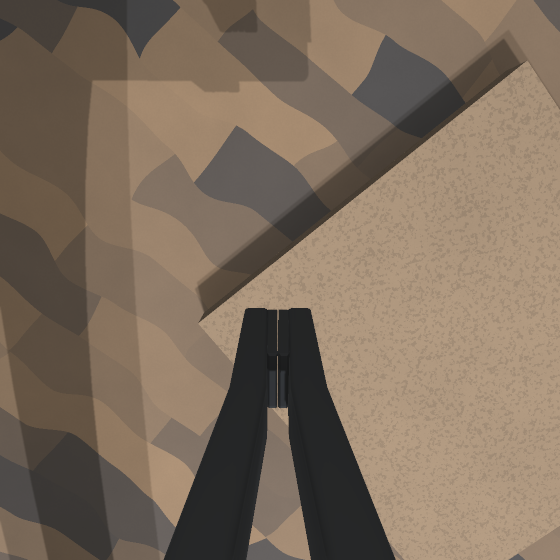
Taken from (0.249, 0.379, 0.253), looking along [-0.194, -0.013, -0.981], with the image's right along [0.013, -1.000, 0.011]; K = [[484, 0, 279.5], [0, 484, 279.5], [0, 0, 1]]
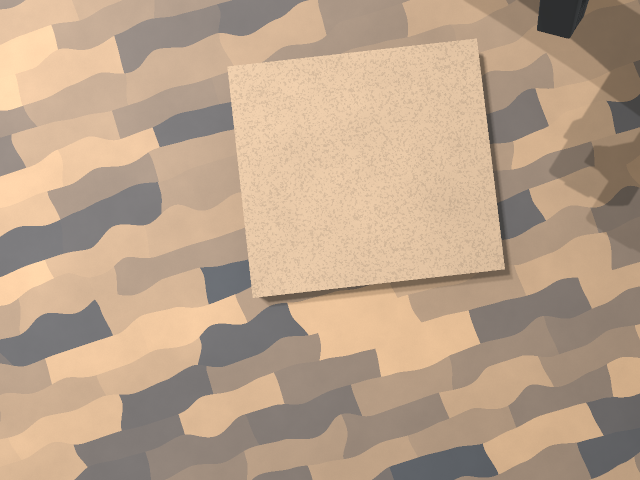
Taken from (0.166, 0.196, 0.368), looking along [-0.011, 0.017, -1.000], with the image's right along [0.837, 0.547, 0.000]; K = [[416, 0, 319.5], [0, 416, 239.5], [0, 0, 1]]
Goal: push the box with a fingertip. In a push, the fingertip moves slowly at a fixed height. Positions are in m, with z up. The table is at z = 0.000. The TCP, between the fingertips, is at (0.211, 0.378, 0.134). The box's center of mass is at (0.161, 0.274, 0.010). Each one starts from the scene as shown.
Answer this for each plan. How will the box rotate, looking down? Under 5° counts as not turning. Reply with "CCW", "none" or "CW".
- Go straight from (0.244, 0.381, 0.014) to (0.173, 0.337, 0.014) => CCW
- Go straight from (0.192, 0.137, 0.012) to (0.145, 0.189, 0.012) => CW
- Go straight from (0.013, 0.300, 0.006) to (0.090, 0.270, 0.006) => CCW
